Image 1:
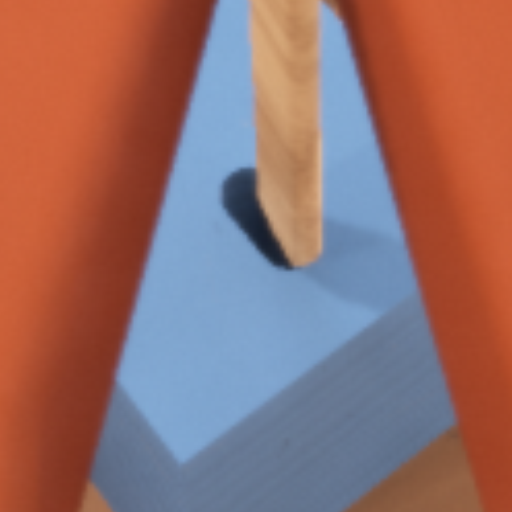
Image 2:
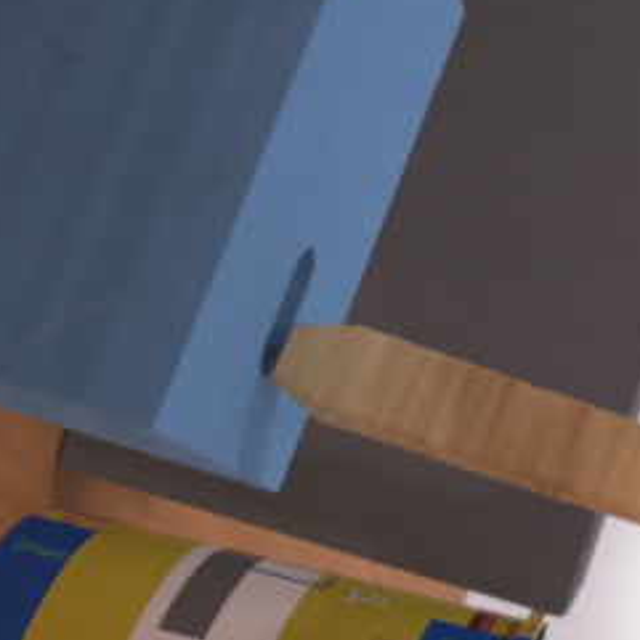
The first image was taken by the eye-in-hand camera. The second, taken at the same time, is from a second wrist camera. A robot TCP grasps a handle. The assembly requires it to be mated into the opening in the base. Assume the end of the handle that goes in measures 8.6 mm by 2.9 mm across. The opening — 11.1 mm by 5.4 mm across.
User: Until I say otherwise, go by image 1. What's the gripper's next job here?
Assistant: Turn the handle 11 degrees anticlockwise, as seen from its tail end. Shift the handle 1.9 mm to the left and 2.7 mm away from the viewer. Then push it straight in.

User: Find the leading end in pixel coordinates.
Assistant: (290, 241)

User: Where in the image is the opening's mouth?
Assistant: (269, 217)

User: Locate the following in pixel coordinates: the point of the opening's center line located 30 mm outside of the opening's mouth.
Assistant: (266, 42)

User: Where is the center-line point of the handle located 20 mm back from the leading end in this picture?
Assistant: (287, 131)

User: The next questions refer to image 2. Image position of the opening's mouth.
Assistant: (288, 312)

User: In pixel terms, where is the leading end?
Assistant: (284, 354)

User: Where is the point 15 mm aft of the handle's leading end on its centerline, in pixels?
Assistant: (482, 420)

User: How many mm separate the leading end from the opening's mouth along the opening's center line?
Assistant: 0.9 mm

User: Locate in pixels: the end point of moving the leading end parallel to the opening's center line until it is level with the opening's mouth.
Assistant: (272, 350)

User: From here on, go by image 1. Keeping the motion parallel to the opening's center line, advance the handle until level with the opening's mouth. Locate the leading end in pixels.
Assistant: (290, 245)

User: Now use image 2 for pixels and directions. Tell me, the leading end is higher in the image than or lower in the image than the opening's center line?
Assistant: lower

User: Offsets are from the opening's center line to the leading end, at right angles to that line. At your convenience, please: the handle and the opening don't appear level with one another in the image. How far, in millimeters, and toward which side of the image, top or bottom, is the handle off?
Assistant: Toward the bottom, 3.2 mm
